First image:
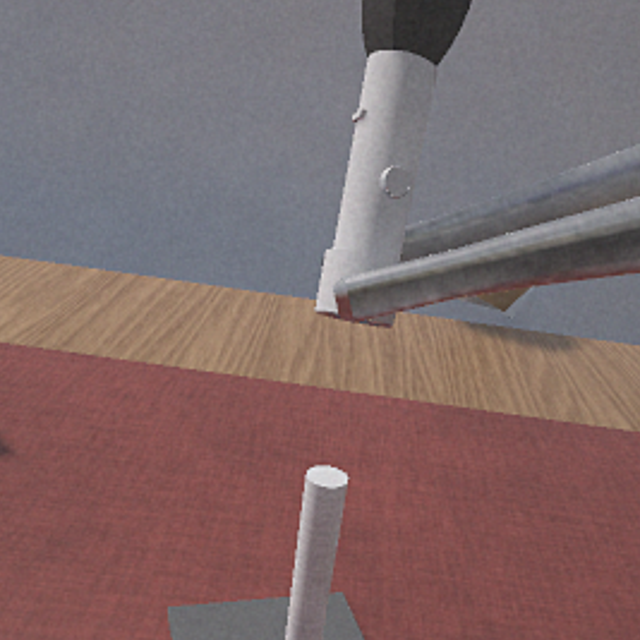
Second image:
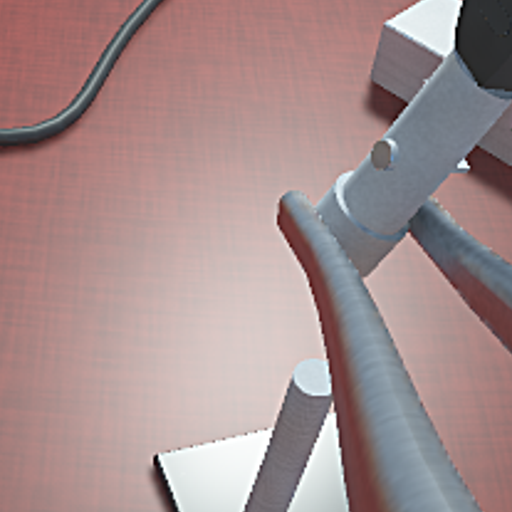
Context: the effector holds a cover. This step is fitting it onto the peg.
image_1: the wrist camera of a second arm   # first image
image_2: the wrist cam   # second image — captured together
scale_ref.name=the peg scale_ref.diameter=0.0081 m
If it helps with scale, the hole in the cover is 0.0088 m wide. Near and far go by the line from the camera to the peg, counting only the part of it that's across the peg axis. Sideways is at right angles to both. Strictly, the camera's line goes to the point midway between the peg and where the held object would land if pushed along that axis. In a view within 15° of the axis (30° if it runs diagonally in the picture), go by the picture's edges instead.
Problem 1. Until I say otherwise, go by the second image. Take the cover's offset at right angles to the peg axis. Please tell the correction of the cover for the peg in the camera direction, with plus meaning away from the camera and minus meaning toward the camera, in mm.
+1.9 mm
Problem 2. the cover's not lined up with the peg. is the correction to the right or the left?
to the right
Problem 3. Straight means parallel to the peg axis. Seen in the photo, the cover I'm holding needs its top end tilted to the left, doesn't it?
Yes
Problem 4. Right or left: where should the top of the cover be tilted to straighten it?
left
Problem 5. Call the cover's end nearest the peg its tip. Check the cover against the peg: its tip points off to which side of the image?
Left
